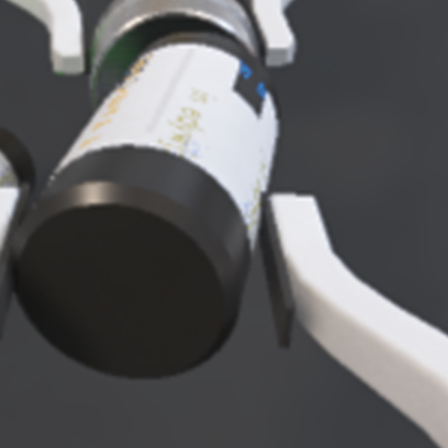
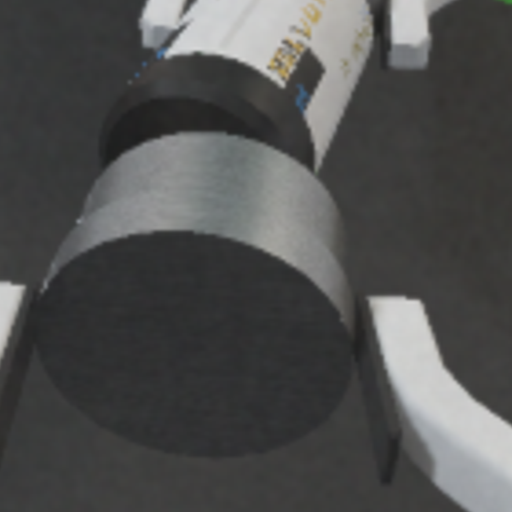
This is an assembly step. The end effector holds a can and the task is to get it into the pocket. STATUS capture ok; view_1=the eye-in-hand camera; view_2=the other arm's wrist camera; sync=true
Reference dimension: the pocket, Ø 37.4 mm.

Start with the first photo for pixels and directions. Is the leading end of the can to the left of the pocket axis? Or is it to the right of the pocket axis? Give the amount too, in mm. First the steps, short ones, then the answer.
Leading end at (200, 105), pocket at (176, 93)
Gap along the axis ≈ 12.2 mm
Pushed straight in, it lands at (197, 84)
Its miss has a component of 21.8 px to the right
Scale that way ≈ 4.34 px/mm
Offset = 21.8 / 4.34 = 5.0 mm
So: 5.0 mm right

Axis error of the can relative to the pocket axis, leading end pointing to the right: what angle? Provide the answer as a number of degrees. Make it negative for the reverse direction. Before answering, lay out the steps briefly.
Leading end at (200, 105)
50 mm back along its center line: (150, 221)
If it were straight, that would be at (214, 228)
The difference has a component of 63.1 px to the left
At about 6.14 px/mm, that's 63.1 / 6.14 = 10.3 mm
Its tail end leans asin(10.3 / 50) = 12° that way, so its leading end points to the right
So: 12
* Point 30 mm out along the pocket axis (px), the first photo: (179, 151)
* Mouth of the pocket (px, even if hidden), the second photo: (213, 242)
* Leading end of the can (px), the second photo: (193, 179)
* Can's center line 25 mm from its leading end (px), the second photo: (241, 101)
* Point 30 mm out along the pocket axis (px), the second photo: (234, 133)
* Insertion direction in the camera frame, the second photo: [-0.16, 0.65, -0.75]
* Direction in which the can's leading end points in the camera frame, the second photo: [-0.36, 0.62, -0.70]
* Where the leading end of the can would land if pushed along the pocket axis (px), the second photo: (181, 227)

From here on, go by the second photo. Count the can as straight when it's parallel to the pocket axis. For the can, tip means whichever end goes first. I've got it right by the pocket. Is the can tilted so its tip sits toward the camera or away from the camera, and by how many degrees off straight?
Tip away from the camera, 2°
